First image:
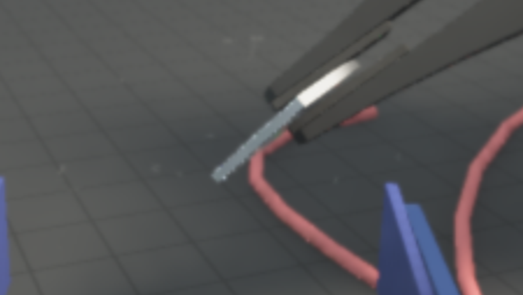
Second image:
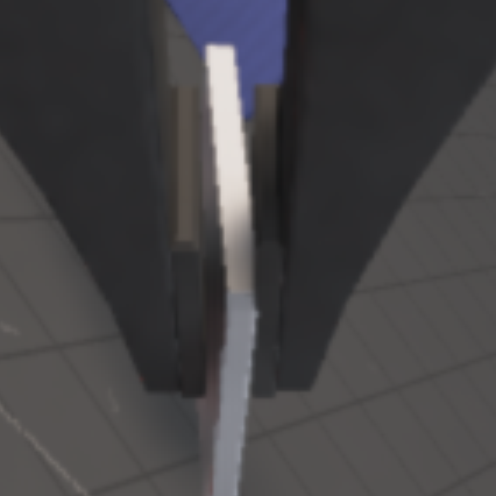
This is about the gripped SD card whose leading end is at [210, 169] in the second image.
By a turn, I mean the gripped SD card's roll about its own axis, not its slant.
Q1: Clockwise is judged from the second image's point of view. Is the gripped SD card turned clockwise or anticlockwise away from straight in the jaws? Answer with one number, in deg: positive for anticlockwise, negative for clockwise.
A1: -5
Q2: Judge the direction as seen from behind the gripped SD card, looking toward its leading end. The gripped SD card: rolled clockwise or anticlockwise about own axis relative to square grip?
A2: Clockwise
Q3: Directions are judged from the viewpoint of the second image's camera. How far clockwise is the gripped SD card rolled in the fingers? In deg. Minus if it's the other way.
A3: 5
